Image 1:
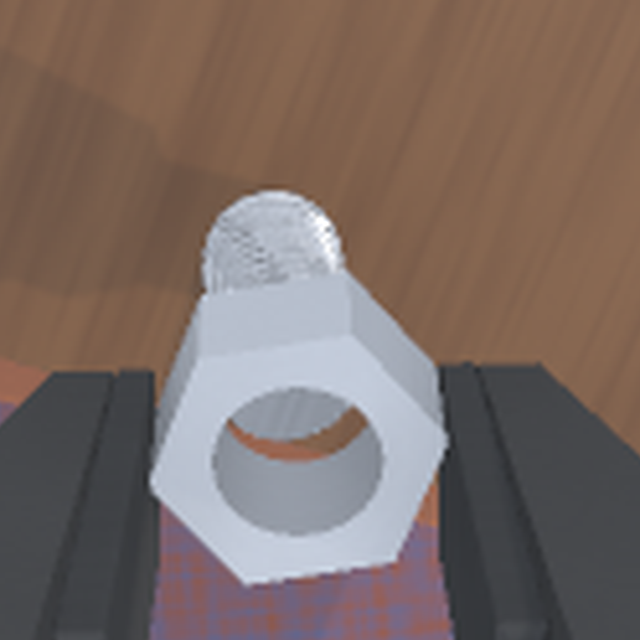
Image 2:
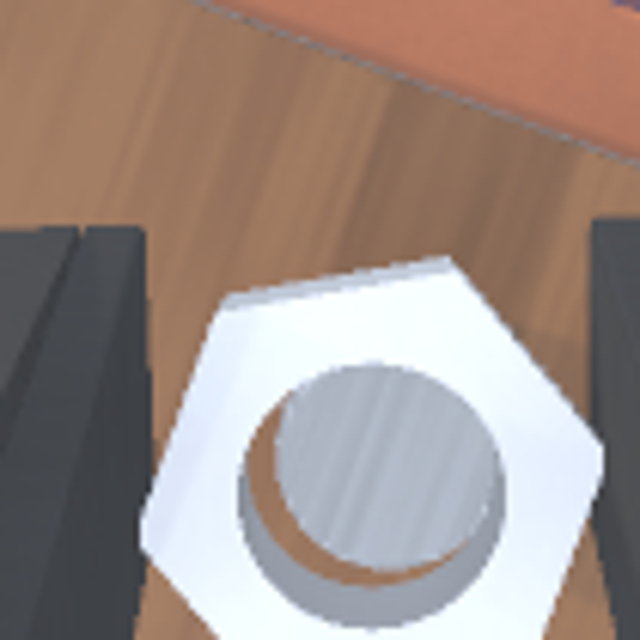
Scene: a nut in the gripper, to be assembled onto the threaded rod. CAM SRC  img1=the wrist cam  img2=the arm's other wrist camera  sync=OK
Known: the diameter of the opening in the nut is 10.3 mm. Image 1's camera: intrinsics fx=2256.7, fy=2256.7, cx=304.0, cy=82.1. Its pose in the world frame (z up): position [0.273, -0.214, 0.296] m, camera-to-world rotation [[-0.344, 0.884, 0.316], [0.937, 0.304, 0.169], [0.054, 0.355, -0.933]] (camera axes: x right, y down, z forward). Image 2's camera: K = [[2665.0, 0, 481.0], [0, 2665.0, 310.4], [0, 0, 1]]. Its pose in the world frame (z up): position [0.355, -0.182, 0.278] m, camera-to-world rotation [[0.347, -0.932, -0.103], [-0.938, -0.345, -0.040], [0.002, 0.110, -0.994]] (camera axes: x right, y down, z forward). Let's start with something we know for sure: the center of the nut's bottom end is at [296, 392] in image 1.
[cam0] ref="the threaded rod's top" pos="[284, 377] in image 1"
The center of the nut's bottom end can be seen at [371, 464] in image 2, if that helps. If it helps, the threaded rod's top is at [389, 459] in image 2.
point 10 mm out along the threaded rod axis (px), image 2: [381, 502]
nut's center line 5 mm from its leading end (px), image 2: [372, 483]
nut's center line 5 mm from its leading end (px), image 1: [297, 432]
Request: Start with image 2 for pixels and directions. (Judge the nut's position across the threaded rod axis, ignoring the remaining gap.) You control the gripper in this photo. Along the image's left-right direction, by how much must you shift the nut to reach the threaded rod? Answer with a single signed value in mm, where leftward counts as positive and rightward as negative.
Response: -1 mm
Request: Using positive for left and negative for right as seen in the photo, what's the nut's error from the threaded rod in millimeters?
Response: +1 mm
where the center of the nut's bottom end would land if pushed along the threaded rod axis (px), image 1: [295, 378]
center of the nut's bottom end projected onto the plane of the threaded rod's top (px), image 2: [373, 457]
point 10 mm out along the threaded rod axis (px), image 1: [292, 456]
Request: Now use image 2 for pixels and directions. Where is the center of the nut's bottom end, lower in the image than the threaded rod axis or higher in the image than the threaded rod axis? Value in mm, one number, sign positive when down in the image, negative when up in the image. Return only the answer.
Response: 0
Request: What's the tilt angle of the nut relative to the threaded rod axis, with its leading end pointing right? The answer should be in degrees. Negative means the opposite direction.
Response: -2.4
